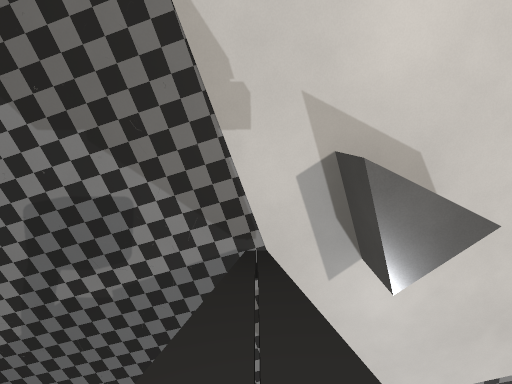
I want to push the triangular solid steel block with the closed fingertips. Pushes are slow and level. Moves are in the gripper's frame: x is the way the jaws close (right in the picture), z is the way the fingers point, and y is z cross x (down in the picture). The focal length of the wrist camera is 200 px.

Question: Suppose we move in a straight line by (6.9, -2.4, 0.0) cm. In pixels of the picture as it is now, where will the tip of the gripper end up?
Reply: (376, 216)

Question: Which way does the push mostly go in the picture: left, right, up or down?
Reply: right

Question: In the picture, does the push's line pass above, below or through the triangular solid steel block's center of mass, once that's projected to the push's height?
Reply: Through it

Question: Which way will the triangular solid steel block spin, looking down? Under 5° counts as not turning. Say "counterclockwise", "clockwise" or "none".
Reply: none

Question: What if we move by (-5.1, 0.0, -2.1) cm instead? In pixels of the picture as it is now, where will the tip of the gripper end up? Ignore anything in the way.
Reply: (155, 279)

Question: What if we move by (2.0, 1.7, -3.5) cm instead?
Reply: (299, 330)
